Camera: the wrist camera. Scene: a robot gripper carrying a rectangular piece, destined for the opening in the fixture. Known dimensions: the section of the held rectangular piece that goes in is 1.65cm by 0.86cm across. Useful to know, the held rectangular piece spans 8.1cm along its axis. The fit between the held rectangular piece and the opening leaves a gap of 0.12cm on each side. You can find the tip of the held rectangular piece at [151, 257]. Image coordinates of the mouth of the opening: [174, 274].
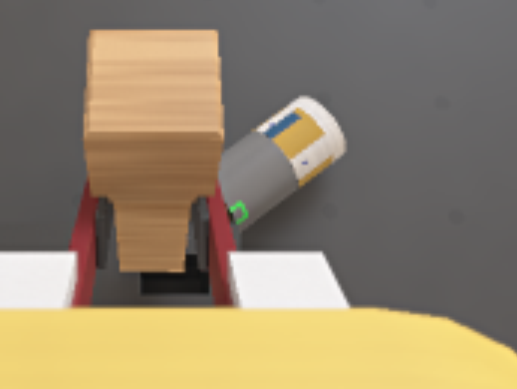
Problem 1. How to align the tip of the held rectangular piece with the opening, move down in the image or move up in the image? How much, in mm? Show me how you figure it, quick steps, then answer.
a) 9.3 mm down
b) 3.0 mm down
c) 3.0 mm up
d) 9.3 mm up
Lower end at [151, 257], opening at [174, 274]
Gap along the axis ≈ 6.6 mm
Pushed straight in, it lands at [151, 262]
Its miss has a component of 11.1 px up in the image
Scale that way ≈ 3.65 px/mm
Offset = 11.1 / 3.65 = 3.0 mm
=> b
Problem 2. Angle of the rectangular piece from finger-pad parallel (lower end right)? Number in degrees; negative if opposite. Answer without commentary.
0
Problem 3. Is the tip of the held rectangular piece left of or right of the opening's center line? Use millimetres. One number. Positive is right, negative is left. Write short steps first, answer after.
Lower end at [151, 257], opening at [174, 274]
Gap along the axis ≈ 6.6 mm
Pushed straight in, it lands at [151, 262]
Its miss has a component of 22.3 px left
Scale that way ≈ 3.66 px/mm
Offset = 22.3 / 3.66 = 6.1 mm
=> -6.1
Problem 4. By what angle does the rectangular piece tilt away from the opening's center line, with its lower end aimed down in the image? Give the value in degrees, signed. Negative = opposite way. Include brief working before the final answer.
Lower end at [151, 257]
50 mm back along its center line: [152, 165]
If it were straight, that would be at [151, 201]
The difference has a component of 37.2 px up in the image
At about 4.66 px/mm, that's 37.2 / 4.66 = 8.0 mm
Its back end leans asin(8.0 / 50) = 9° that way, so its lower end points down in the image
=> 9
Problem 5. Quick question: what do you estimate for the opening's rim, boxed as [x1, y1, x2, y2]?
[139, 254, 209, 294]
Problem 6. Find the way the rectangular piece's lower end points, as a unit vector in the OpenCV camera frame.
[0.00, 0.53, 0.85]
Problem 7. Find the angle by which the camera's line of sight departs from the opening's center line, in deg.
12 degrees
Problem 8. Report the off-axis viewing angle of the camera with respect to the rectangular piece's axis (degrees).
22 degrees
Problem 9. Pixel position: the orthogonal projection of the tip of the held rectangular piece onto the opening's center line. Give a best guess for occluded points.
[174, 268]
